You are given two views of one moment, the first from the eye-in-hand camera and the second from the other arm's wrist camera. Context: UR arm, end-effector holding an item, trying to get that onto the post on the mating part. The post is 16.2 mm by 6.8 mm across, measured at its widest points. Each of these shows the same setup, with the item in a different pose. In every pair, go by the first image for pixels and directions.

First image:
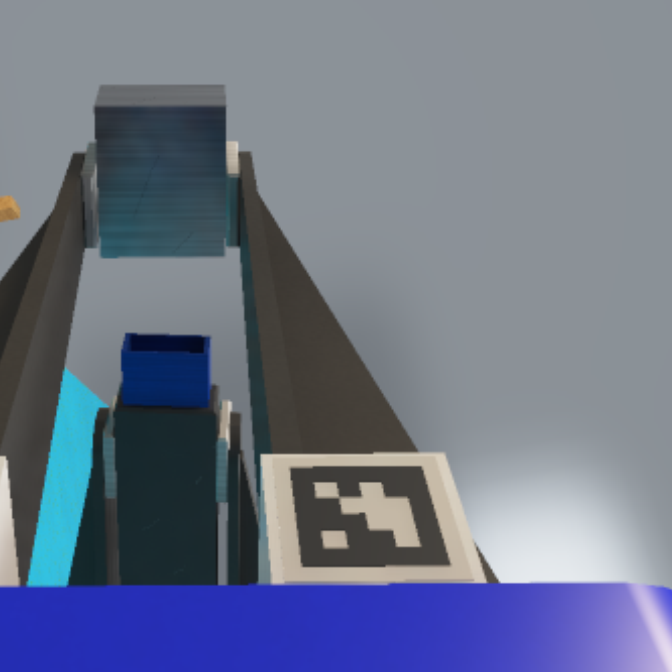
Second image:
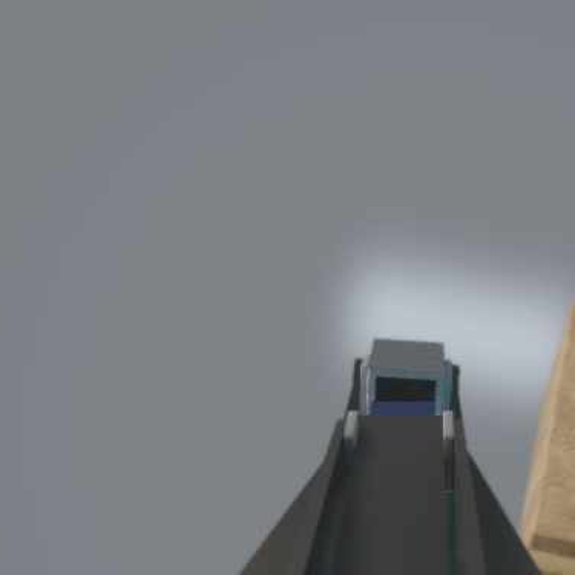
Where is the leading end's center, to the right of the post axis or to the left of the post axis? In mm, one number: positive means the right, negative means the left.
-0.2
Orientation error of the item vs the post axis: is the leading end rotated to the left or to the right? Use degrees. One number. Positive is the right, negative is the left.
0.0
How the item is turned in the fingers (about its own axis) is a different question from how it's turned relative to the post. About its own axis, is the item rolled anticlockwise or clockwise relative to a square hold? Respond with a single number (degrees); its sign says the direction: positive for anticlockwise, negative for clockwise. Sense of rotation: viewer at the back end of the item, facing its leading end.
0.0
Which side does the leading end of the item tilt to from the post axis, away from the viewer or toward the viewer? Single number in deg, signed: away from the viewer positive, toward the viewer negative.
0.0
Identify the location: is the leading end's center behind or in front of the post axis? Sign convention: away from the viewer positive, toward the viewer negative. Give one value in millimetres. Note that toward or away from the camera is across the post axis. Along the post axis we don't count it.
-2.1
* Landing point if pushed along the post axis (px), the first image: [165, 349]

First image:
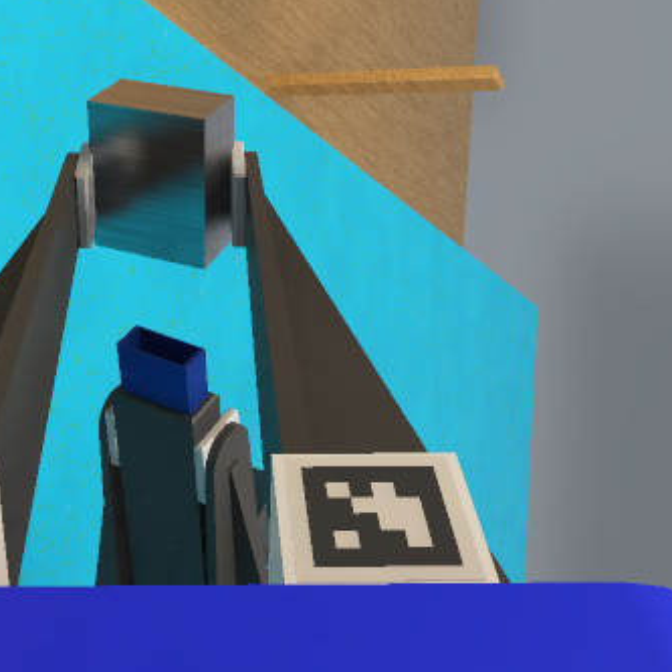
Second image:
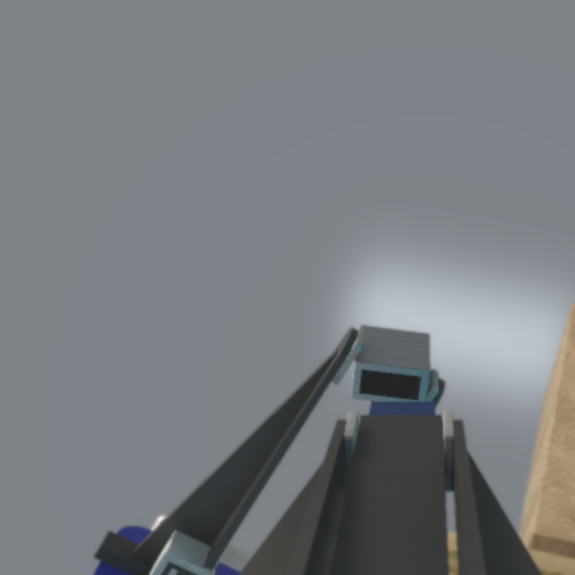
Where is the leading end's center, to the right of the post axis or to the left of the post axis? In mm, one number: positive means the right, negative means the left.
2.4
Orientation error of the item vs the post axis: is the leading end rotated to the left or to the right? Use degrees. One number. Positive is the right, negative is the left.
-3.2
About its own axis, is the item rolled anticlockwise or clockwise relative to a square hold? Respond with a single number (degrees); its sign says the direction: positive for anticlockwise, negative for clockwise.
-25.0
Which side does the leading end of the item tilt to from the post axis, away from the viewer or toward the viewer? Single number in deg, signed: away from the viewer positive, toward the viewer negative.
-3.9
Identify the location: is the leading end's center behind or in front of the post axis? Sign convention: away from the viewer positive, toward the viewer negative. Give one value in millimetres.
-4.3
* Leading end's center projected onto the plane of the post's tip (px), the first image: [174, 358]
